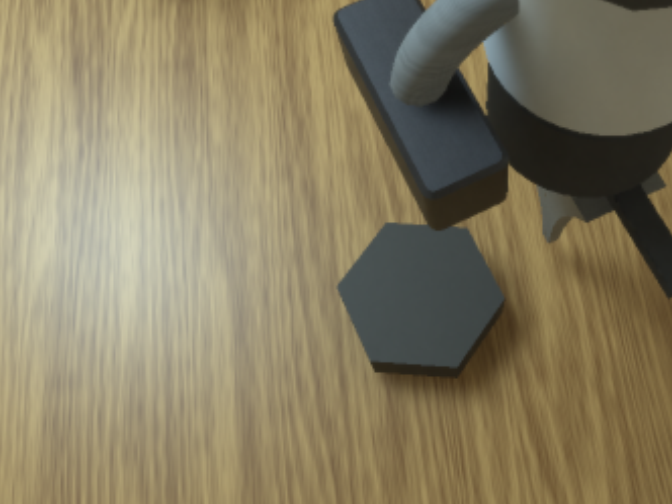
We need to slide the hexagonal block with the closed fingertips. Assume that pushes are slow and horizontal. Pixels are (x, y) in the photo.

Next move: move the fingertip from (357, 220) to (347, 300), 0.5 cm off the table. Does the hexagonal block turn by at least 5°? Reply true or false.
true
